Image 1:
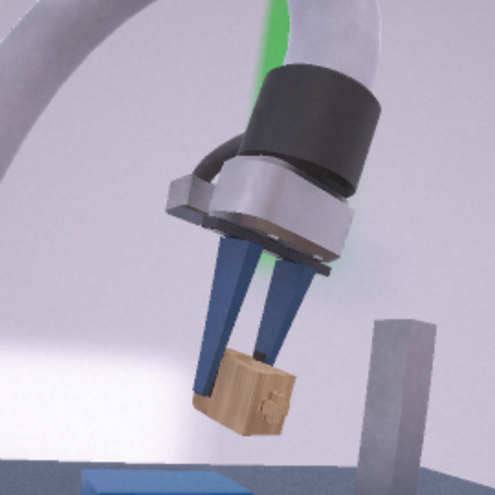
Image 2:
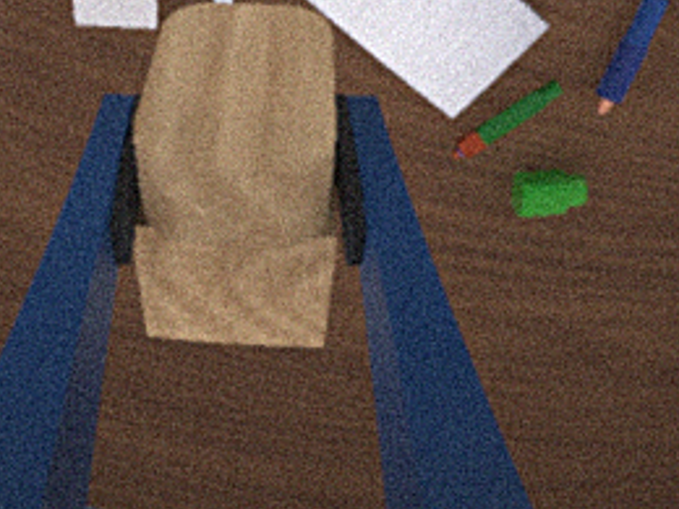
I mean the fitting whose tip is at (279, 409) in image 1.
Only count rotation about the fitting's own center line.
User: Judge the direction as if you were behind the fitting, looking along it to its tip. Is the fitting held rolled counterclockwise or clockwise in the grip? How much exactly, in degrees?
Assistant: 4° clockwise
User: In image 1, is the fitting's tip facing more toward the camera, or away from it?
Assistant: toward
